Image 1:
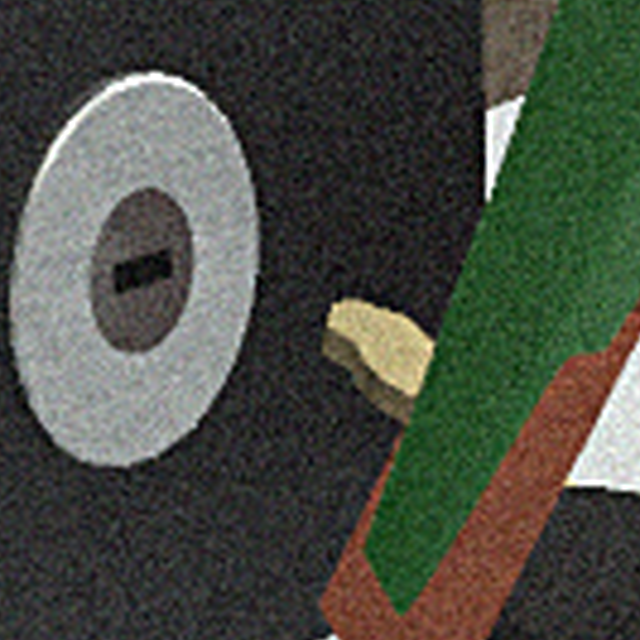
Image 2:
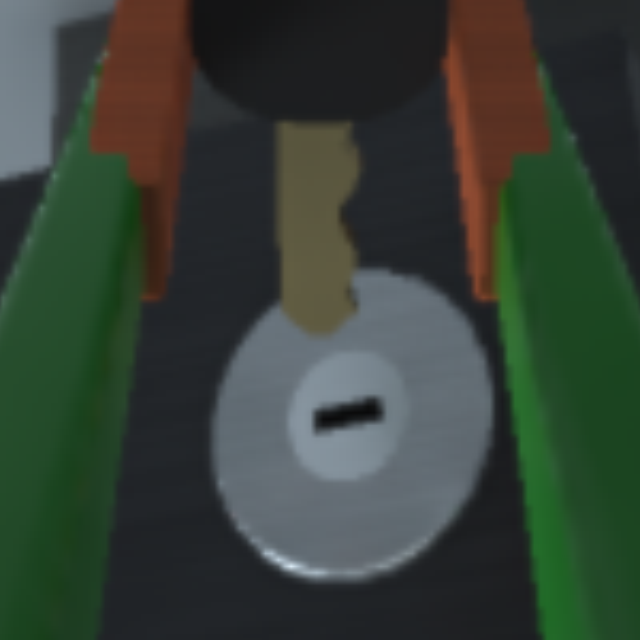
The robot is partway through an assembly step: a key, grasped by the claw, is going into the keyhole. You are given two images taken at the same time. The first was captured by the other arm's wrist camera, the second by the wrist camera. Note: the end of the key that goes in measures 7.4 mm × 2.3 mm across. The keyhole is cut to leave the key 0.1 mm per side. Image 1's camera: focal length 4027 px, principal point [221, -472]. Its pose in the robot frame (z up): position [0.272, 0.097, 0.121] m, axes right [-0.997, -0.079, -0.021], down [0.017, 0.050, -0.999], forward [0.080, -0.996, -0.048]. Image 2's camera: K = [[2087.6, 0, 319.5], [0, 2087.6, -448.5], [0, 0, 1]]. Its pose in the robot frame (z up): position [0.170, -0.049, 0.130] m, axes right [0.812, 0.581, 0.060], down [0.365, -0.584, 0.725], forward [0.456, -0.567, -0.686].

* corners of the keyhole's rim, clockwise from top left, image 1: [111, 264], [171, 246], [172, 277], [112, 296]
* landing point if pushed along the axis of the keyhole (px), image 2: [404, 413]
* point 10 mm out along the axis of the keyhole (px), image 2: [314, 381]
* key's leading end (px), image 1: [342, 315]
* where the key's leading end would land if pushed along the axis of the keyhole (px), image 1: [93, 273]
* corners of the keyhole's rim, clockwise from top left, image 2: [313, 409], [381, 395], [383, 420], [315, 434]
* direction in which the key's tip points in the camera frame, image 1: [-0.48, -0.35, 0.81]
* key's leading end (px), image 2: [319, 325]
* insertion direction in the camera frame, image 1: [-0.79, -0.01, 0.62]
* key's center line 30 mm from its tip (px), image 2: [319, 85]
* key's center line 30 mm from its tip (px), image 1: [558, 532]
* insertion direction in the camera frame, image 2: [0.35, 0.63, 0.69]
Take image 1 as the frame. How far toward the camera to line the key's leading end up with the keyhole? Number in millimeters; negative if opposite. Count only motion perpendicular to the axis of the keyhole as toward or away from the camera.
-6
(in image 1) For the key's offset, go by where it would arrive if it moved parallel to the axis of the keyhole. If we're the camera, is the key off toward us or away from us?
toward us
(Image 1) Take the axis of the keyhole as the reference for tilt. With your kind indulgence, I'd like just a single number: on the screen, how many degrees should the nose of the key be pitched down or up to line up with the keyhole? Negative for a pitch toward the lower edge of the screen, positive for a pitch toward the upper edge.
-24°
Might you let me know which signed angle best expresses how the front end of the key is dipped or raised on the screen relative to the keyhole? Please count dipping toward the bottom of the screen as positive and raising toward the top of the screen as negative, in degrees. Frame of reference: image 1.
-24°
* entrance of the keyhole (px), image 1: [142, 271]
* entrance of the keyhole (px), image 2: [348, 414]
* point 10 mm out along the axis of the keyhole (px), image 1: [239, 287]
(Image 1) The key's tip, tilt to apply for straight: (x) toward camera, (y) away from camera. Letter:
x
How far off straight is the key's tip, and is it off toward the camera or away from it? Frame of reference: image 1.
16°, away from the camera
